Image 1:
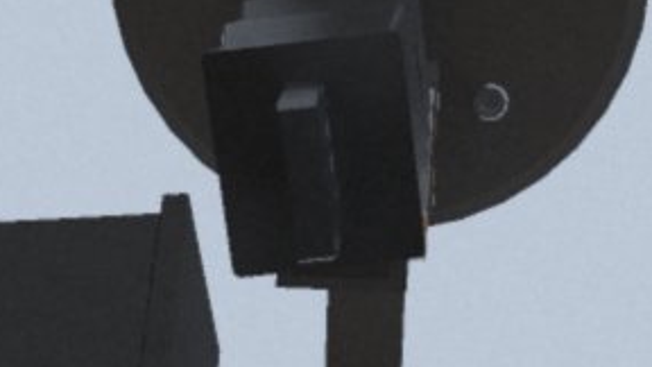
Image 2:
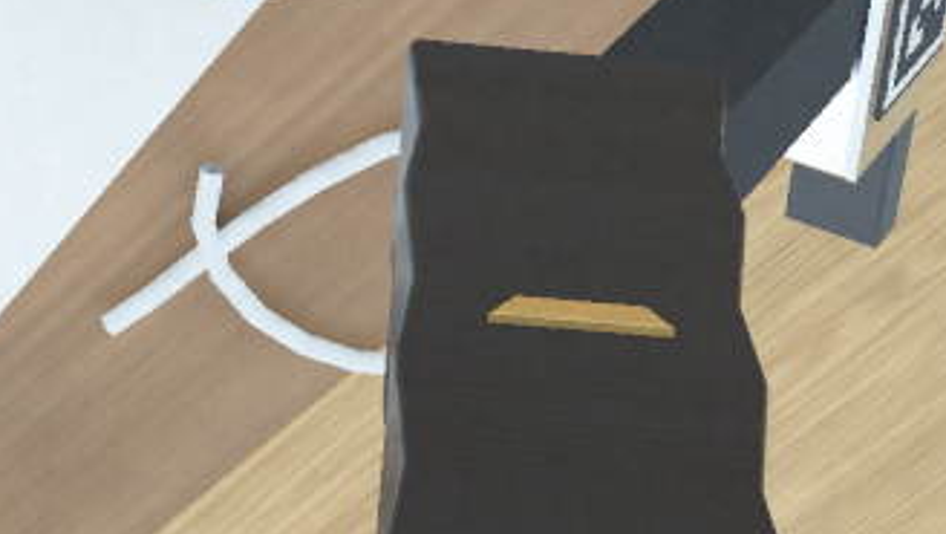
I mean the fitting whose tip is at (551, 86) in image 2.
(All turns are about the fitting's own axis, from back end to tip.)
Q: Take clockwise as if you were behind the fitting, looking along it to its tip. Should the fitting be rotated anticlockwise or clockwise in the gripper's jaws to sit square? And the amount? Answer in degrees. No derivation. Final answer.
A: 9.1° anticlockwise
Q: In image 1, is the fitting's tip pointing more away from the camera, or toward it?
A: Toward
